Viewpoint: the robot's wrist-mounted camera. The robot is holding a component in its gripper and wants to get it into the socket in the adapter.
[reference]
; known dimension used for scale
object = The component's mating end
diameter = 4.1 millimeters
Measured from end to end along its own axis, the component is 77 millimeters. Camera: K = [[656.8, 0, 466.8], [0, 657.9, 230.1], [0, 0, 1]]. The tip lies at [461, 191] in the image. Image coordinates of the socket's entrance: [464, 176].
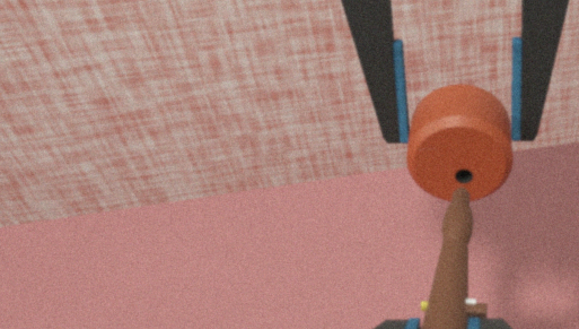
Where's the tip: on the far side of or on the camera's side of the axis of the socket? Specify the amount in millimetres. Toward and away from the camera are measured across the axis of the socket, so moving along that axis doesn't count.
1.2 mm to the camera's side

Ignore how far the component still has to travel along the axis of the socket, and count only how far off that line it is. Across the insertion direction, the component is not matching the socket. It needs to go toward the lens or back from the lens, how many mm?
Back from the lens, 1.2 mm.

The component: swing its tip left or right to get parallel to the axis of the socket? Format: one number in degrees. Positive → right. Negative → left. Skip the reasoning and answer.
-3
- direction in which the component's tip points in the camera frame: [0.07, -0.64, 0.76]
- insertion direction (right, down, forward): [0.01, -0.67, 0.74]
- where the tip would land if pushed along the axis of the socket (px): [462, 172]
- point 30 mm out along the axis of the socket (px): [462, 263]

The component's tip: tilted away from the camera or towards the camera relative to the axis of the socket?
away

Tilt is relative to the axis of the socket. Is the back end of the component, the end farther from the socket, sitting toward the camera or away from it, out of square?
Toward the camera
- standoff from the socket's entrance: 7.2 mm
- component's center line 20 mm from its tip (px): [455, 247]
